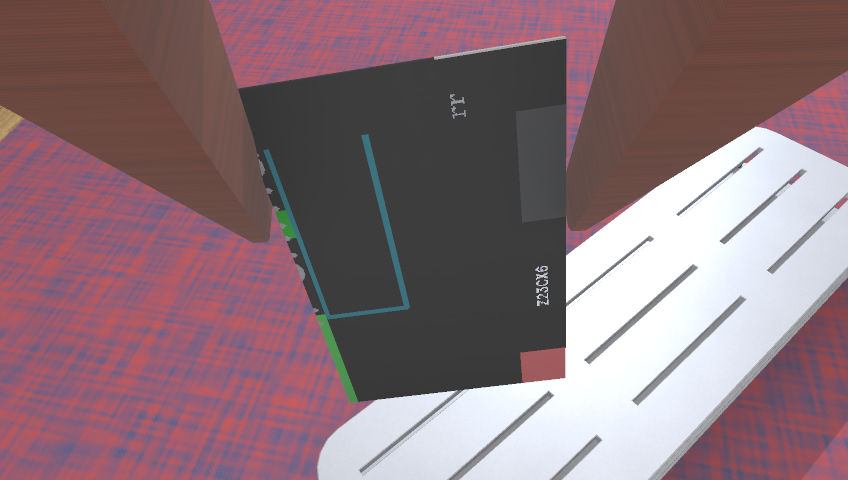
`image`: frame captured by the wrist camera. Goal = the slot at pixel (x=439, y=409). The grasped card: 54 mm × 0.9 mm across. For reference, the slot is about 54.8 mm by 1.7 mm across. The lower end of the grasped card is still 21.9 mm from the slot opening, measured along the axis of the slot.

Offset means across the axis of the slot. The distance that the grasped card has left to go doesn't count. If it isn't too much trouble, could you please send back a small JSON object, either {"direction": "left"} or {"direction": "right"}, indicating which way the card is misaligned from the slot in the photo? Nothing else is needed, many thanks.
{"direction": "right"}
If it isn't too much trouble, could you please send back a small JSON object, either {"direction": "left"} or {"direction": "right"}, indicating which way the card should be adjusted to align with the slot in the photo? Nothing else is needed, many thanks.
{"direction": "left"}
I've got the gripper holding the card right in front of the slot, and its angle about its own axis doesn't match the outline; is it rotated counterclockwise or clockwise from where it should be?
It's rotated 37° clockwise from where it should be.
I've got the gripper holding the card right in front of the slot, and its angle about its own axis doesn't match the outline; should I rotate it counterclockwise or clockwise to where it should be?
Rotate it 37° counterclockwise.
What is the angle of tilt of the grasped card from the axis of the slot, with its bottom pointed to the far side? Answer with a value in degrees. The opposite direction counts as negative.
-8
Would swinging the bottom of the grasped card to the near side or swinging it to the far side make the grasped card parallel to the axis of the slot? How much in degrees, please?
far side, 8°
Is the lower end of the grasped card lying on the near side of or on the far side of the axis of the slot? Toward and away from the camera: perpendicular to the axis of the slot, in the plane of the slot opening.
near side
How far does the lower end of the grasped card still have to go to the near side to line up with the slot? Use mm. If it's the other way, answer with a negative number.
-5.3
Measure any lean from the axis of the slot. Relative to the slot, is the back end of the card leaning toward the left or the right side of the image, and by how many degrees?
Toward the left side, 6 degrees
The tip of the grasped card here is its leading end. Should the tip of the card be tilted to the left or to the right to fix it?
The tip should be tilted to the left.
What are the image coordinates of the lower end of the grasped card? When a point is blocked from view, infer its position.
(456, 389)
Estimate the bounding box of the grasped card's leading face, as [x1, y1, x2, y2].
[355, 376, 559, 402]
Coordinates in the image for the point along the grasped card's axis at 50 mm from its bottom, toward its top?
(426, 237)
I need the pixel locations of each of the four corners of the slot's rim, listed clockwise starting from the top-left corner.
(361, 468), (504, 352), (508, 356), (364, 473)
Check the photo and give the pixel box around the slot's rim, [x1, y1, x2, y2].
[361, 352, 508, 473]
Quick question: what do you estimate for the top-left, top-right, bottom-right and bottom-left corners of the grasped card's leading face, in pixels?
(355, 399), (559, 376), (559, 379), (355, 402)
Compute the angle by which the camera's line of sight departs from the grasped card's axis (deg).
36°
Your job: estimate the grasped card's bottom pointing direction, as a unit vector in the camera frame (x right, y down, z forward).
[0.16, 0.76, 0.63]
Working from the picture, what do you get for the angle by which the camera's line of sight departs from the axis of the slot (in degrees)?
26°
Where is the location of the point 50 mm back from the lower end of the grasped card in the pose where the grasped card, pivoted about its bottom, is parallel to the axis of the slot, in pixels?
(455, 262)
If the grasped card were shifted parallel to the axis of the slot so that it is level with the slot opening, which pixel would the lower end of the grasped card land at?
(456, 426)
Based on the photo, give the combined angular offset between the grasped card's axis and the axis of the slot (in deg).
10°
